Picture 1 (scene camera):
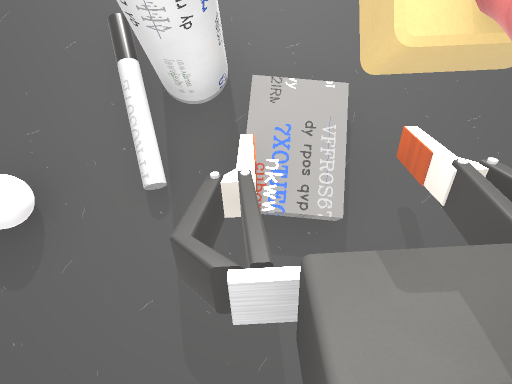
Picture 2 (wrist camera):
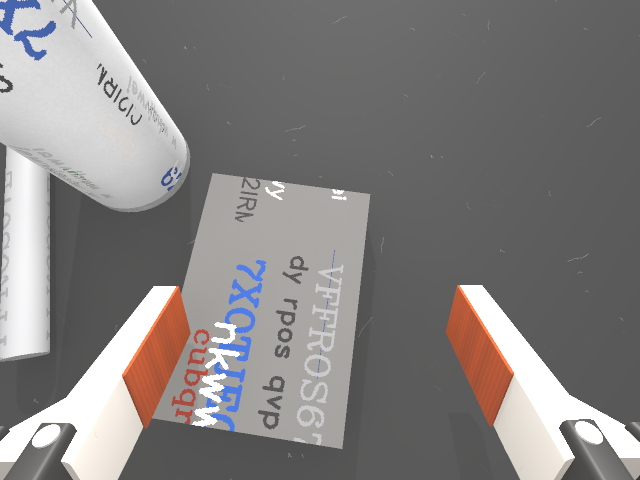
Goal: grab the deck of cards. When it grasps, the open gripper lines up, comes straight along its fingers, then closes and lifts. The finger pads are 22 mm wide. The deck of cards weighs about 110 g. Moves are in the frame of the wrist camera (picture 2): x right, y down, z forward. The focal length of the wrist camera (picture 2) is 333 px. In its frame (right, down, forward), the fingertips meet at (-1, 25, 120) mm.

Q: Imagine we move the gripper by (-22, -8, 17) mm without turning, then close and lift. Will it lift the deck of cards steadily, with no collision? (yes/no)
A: yes
